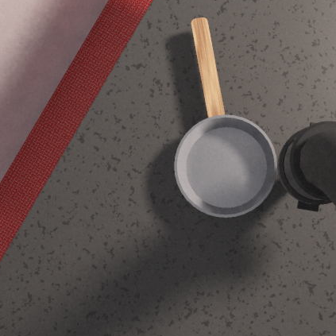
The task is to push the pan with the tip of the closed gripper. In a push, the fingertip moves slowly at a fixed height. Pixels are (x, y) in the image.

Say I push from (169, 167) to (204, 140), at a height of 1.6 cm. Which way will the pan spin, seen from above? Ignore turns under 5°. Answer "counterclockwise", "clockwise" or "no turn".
clockwise
